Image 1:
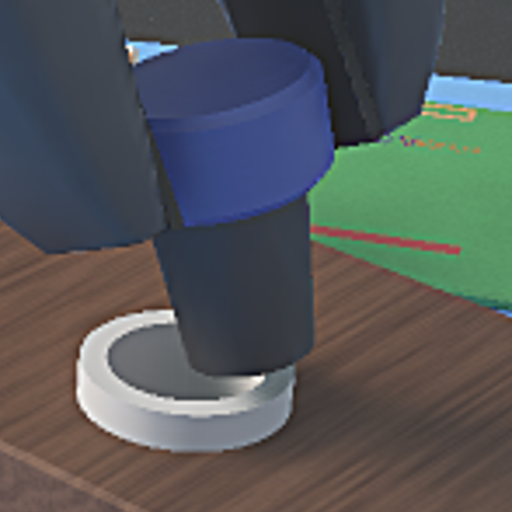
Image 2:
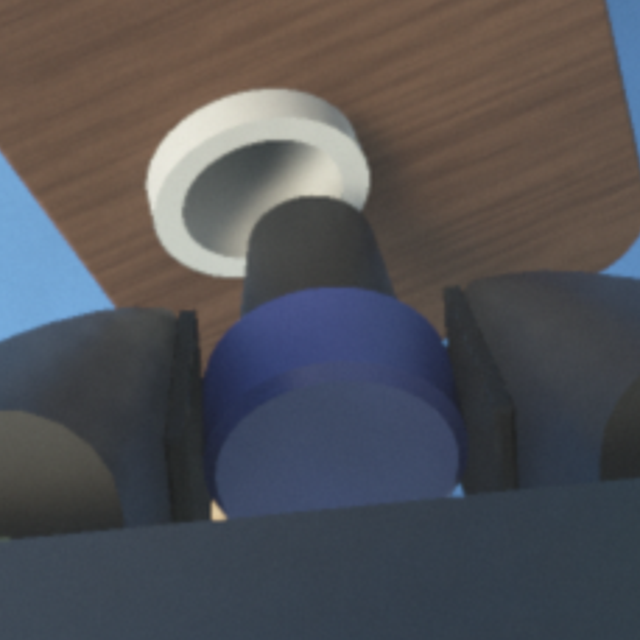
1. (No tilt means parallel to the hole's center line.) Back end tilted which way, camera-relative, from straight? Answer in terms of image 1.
Away from the camera.
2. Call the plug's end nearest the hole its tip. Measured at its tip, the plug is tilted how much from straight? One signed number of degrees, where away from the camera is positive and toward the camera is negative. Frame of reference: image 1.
-2°
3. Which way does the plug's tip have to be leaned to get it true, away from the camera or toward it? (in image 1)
Away
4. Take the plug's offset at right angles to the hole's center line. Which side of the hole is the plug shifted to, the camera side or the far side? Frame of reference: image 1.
The camera side, 1.3 mm.
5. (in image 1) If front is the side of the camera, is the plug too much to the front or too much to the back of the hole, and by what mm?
Too much to the front, 1.3 mm.
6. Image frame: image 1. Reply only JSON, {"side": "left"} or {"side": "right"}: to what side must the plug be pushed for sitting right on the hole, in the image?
{"side": "left"}
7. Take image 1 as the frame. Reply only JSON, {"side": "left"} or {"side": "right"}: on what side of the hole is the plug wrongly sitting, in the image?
{"side": "right"}
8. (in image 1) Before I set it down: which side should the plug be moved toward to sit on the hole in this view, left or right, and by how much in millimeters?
Left, 6.0 millimeters
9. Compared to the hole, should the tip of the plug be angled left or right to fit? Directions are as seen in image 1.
Left.
